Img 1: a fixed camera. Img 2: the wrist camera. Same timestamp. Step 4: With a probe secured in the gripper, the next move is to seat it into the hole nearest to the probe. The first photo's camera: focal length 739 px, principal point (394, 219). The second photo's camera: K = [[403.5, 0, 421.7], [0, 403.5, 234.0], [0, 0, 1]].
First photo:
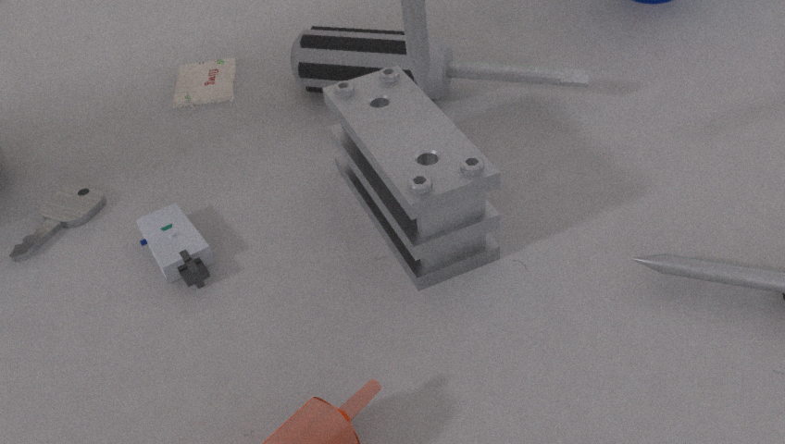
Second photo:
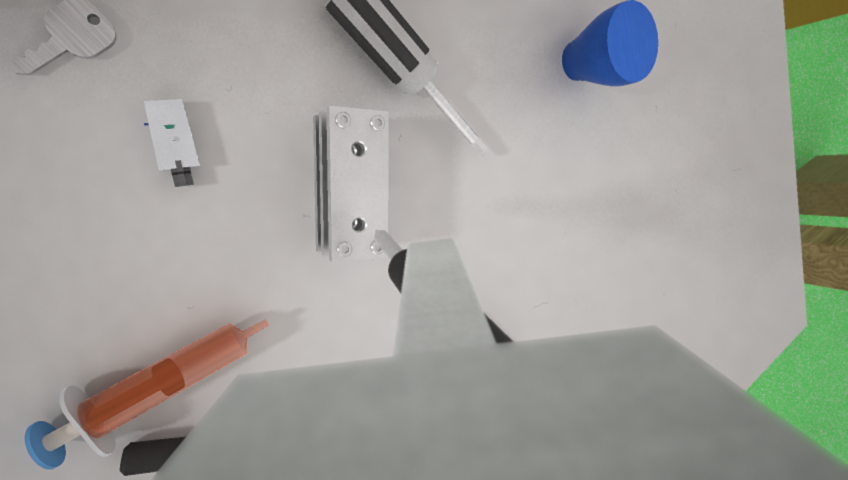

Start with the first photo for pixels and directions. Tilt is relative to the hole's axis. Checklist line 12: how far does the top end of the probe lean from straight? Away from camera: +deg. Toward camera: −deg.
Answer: -12°

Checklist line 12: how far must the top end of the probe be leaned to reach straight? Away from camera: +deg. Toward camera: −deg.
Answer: 12°

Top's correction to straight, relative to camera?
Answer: 12° away from the camera.

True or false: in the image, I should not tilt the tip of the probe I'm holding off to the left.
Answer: False

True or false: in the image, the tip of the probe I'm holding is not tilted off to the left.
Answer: True

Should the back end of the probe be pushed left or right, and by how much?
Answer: Right, 2°
